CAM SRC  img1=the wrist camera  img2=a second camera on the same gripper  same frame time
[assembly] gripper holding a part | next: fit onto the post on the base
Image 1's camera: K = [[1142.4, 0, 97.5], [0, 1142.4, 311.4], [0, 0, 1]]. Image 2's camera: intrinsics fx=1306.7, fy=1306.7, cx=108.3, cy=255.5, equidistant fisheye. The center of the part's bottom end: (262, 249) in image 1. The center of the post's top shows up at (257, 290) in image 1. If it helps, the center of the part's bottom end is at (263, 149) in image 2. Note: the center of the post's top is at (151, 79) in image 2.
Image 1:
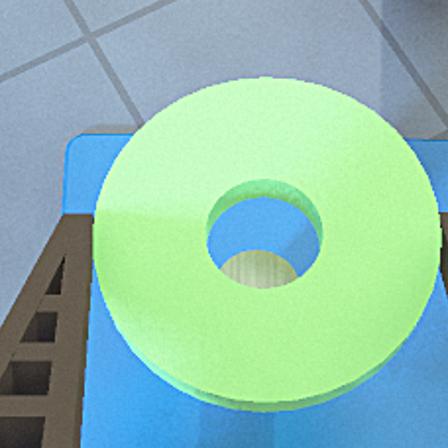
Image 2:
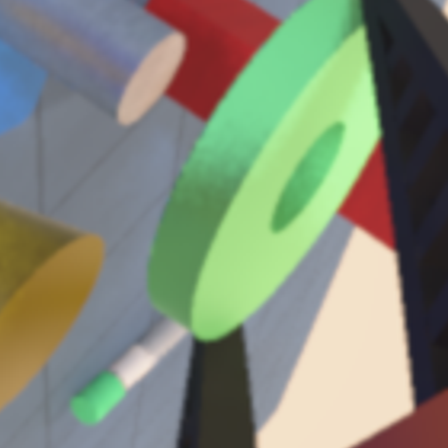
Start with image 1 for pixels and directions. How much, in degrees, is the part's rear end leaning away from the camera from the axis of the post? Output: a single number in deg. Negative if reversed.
-3

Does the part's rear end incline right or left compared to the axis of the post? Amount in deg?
left, 3°

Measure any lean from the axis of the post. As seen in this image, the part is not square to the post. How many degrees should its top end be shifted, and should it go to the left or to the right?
3 degrees, to the right

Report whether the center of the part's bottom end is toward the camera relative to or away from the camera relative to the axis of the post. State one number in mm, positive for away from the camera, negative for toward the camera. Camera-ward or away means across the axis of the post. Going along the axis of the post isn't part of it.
-0.2
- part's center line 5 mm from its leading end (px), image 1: (263, 237)
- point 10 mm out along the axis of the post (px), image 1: (262, 267)
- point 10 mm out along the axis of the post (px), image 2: (214, 121)
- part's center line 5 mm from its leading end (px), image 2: (296, 170)
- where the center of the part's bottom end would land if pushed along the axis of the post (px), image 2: (153, 75)
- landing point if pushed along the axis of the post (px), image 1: (253, 290)

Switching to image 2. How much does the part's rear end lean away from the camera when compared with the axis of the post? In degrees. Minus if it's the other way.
-4
